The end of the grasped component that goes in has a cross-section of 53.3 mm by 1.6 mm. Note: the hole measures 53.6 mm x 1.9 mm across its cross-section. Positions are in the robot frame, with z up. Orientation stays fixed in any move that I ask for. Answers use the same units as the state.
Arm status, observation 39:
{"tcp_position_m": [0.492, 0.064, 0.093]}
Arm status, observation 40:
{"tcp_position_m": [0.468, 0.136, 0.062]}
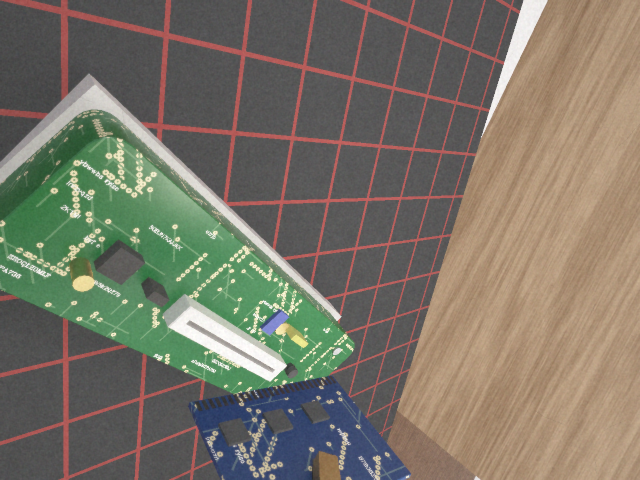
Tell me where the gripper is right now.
[0.468, 0.136, 0.062]
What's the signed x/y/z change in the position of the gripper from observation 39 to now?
[-0.024, 0.072, -0.031]
